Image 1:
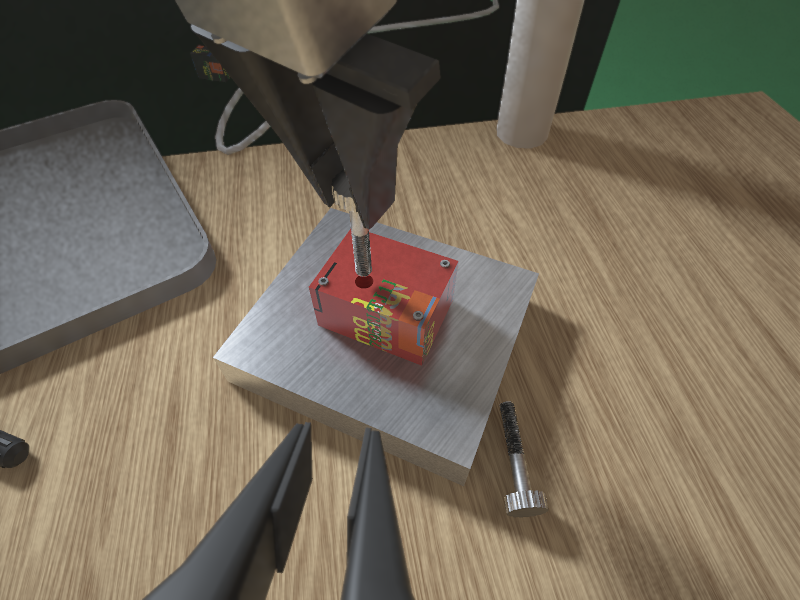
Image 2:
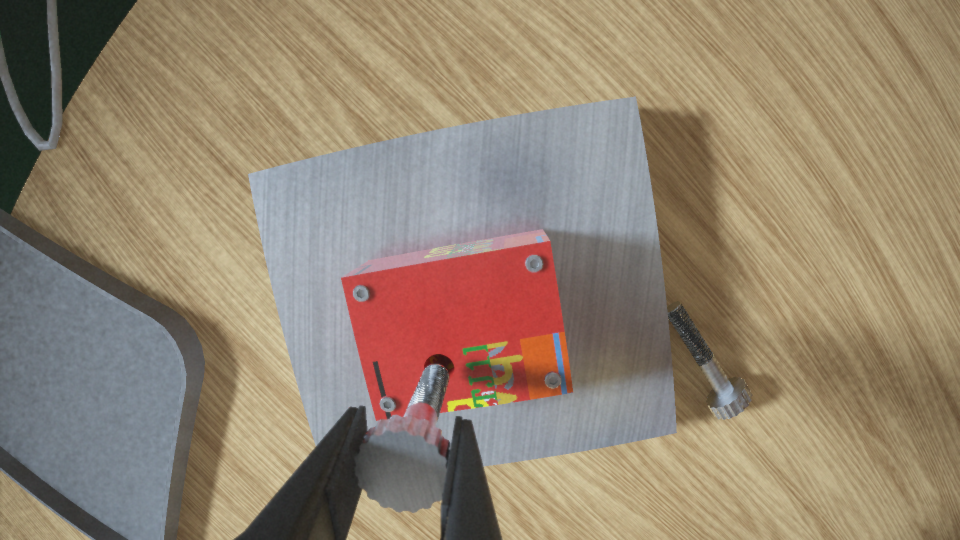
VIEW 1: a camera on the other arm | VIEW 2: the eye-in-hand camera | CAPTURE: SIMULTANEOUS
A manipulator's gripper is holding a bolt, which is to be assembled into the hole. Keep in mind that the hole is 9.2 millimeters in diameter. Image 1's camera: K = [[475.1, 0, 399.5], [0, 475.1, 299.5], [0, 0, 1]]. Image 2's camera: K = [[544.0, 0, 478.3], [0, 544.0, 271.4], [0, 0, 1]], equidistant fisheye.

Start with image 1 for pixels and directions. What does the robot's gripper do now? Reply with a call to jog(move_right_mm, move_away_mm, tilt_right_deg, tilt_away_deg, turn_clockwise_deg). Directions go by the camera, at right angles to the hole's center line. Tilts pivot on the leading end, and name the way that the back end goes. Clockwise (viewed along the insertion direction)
jog(-0.3, -0.3, 0, 0, 0)
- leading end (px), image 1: (363, 271)
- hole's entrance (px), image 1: (364, 281)
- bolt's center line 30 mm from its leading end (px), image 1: (359, 225)
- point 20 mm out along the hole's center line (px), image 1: (361, 253)
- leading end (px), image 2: (436, 376)
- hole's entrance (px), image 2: (439, 368)
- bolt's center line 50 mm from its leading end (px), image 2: (404, 464)
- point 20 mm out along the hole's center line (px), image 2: (429, 394)
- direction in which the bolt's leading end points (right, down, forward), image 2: [0.05, -0.17, 0.98]
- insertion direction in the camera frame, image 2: [0.05, -0.17, 0.98]
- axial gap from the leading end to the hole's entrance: 7.5 mm
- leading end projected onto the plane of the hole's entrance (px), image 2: (439, 367)
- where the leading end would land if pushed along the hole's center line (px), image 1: (364, 280)
